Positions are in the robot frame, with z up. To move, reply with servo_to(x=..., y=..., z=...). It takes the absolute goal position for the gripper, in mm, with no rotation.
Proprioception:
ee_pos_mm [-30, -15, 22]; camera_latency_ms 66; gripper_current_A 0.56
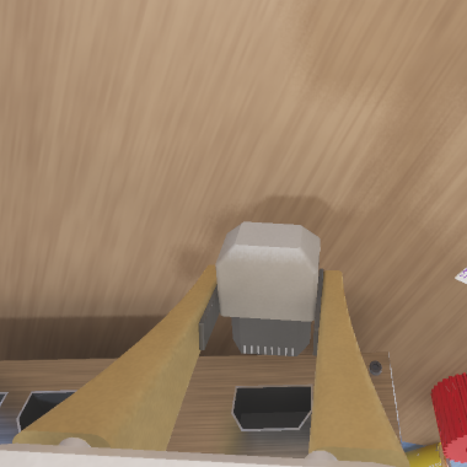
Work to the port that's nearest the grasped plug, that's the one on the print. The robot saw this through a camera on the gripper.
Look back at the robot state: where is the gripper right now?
[-30, -15, 22]
